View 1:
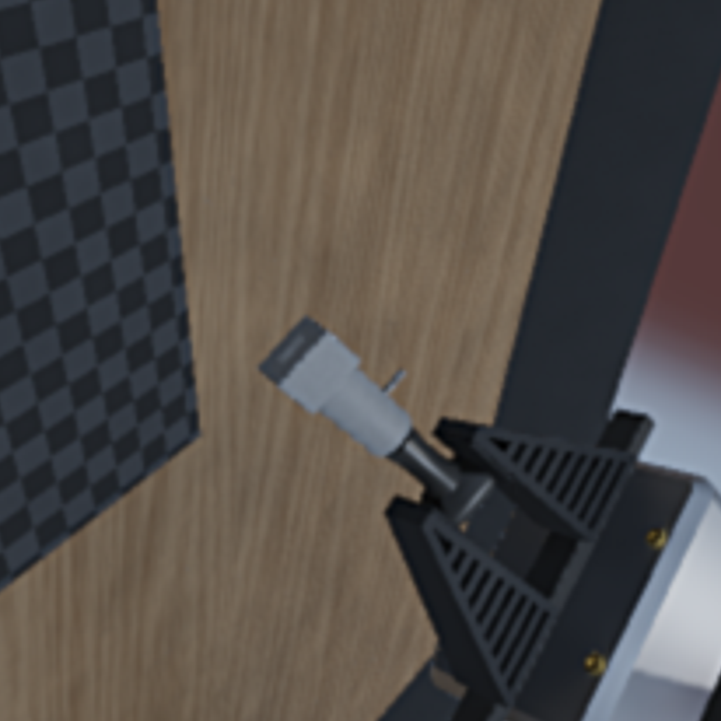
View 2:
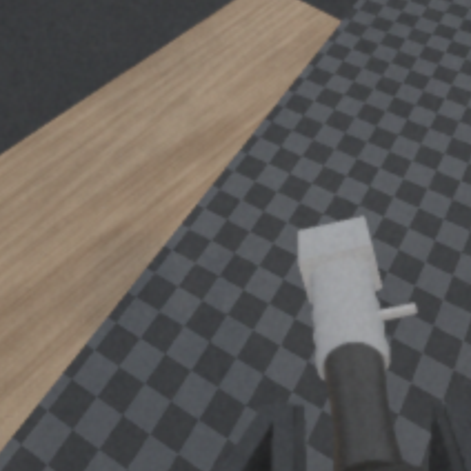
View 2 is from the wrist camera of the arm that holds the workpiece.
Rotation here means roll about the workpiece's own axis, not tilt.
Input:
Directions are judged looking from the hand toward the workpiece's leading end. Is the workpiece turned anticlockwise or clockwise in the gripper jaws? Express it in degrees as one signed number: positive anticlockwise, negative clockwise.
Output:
14
